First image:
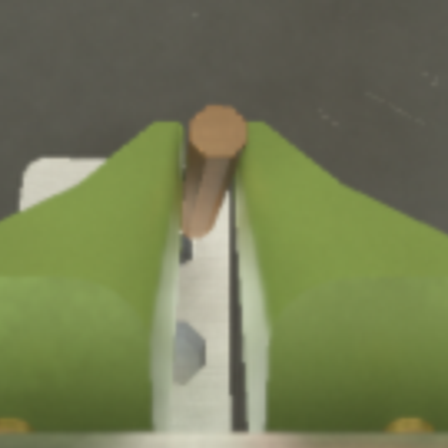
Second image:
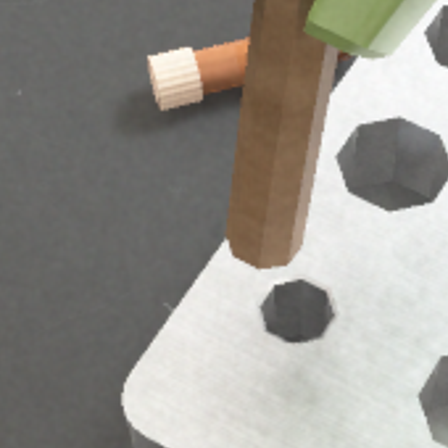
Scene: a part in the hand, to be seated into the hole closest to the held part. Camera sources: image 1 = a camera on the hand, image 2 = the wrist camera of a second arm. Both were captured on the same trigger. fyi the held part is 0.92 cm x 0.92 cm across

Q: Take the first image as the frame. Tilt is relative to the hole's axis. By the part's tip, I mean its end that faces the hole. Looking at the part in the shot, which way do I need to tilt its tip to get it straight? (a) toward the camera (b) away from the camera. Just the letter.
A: a
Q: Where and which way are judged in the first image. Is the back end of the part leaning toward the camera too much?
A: Yes
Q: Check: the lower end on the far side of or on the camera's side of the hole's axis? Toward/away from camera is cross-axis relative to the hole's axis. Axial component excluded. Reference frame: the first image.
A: Far side
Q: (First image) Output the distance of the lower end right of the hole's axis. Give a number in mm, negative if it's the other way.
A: 4
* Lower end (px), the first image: [195, 221]
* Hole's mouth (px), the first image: [176, 248]
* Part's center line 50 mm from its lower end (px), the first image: [209, 167]
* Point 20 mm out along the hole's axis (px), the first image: [180, 220]
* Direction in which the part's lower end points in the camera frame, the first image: [-0.07, 0.28, 0.96]
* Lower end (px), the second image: [263, 242]
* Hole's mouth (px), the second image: [297, 308]
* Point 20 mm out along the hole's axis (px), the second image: [298, 230]
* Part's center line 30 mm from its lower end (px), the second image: [290, 64]
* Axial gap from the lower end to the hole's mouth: 16 mm
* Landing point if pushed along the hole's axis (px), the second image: [265, 304]
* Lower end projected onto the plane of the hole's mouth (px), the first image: [191, 243]
